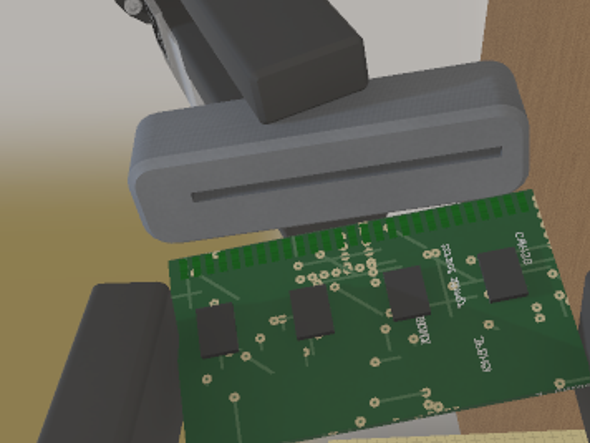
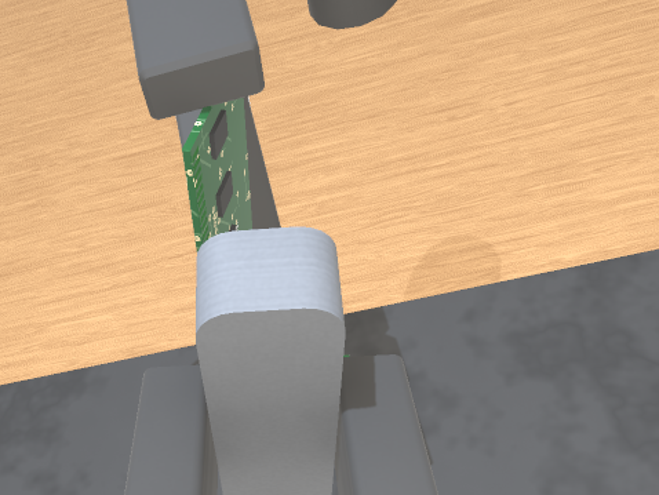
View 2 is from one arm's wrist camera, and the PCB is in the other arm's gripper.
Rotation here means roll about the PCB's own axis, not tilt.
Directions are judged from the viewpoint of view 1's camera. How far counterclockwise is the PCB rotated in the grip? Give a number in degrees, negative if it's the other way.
3
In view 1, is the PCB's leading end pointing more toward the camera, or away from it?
away
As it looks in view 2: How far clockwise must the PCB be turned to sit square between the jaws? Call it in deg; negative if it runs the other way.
-3
